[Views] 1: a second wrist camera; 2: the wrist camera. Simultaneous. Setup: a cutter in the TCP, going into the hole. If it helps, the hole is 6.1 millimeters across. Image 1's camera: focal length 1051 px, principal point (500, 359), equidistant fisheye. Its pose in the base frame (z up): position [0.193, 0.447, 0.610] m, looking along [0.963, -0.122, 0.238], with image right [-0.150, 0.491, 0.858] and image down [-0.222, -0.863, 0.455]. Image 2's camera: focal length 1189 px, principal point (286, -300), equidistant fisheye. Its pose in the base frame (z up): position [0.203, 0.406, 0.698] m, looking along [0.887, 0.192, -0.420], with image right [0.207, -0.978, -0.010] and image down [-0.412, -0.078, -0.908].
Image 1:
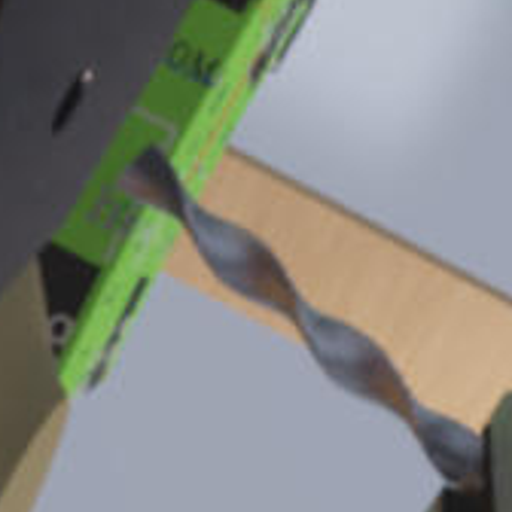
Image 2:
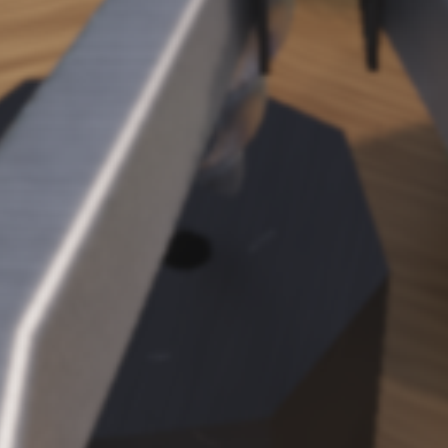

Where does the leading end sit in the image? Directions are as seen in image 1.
(134, 163)
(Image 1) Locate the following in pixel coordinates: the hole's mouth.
(71, 102)
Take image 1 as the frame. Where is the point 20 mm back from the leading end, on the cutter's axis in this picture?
(290, 305)
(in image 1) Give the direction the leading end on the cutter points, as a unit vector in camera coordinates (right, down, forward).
[-0.73, -0.66, -0.17]
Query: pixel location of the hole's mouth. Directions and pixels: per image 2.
(184, 248)
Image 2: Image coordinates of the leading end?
(215, 182)
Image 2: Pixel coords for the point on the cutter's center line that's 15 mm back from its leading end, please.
(238, 105)
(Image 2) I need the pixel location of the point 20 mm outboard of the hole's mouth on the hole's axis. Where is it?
(172, 130)
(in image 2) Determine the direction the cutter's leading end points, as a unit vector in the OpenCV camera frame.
[-0.20, 0.82, 0.53]
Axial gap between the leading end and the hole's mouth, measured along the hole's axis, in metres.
0.0070 m
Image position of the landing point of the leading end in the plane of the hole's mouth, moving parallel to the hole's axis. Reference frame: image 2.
(218, 221)
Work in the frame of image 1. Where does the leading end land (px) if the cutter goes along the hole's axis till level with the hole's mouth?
(70, 129)
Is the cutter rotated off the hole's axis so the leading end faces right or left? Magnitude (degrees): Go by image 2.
left, 11°
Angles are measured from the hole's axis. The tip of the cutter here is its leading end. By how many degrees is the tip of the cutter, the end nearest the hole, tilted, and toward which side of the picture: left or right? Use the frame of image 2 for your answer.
11° to the left
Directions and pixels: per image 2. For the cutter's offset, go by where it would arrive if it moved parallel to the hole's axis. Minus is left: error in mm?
4.2 mm
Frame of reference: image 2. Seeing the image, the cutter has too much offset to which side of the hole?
The right
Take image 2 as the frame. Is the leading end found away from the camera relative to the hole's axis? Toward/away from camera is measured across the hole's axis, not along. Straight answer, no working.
yes
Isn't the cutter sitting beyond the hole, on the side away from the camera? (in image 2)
Yes
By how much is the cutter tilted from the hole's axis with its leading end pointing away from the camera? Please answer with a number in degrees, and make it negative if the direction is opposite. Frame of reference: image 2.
9
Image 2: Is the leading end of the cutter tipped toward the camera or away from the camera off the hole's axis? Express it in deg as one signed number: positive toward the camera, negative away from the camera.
-9
